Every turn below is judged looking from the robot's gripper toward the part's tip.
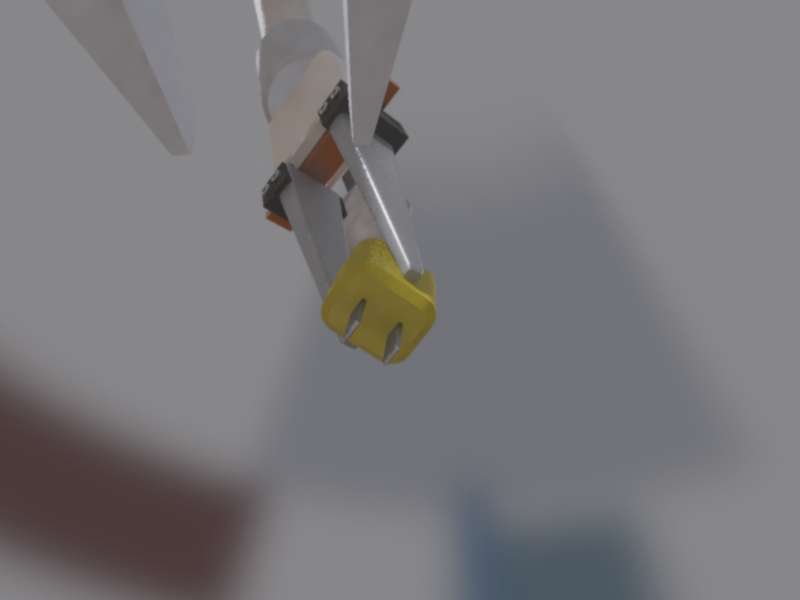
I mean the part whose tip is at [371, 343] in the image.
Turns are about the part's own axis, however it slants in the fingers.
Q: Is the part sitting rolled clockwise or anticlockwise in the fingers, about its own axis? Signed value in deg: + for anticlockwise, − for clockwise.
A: -5
